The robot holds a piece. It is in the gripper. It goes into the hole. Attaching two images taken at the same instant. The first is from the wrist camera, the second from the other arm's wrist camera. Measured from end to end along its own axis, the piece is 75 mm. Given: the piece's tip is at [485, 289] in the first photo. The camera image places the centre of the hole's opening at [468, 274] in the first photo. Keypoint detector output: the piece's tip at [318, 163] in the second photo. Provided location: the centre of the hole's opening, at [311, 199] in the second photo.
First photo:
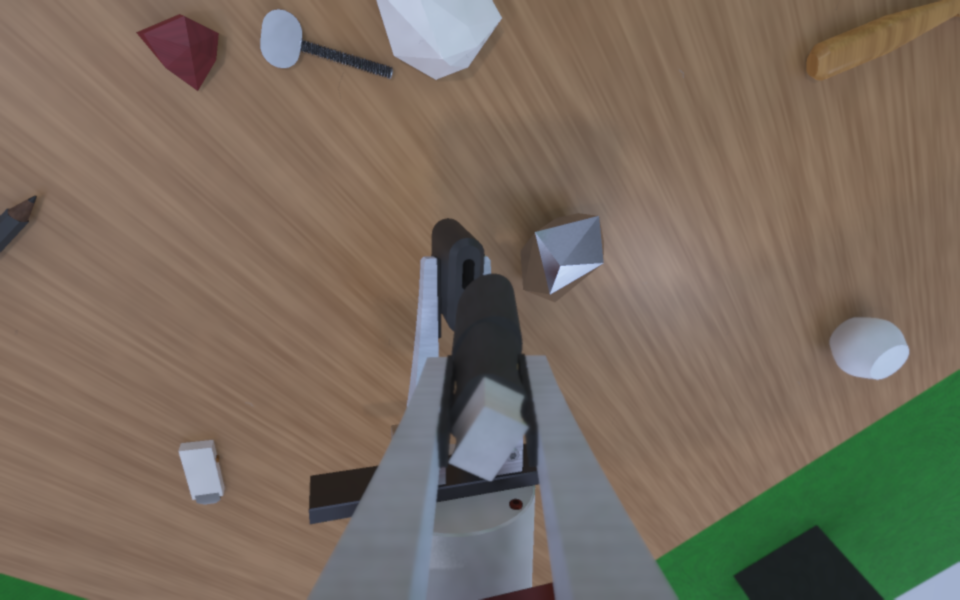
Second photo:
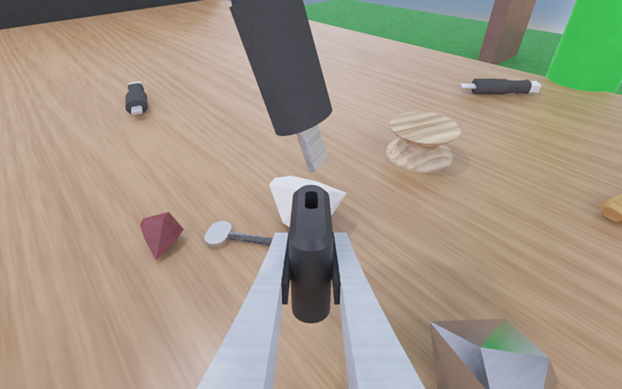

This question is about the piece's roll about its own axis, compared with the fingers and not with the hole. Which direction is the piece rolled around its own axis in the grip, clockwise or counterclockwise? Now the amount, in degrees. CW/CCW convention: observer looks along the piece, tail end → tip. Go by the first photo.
Clockwise, 30 degrees
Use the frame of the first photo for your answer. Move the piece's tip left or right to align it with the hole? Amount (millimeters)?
Left, 1.9 mm
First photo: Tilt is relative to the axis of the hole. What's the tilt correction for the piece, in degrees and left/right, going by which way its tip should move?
17° left
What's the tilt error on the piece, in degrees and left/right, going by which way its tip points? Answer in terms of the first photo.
17° right
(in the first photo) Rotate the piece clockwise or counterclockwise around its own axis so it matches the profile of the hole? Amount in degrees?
Counterclockwise, 26 degrees
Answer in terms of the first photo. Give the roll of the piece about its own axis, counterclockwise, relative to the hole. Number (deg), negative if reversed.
-26
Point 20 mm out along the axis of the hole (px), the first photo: [486, 297]
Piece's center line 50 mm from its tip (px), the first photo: [486, 370]
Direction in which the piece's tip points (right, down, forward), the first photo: [0.00, -0.36, 0.93]
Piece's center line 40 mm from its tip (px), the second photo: [269, 11]
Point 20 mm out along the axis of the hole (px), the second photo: [311, 137]
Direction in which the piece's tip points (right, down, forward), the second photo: [0.29, 0.83, 0.47]
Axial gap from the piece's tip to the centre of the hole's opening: 12.3 mm
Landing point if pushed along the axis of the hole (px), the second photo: [317, 200]
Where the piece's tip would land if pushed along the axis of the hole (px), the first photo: [473, 276]
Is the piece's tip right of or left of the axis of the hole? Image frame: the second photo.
Right
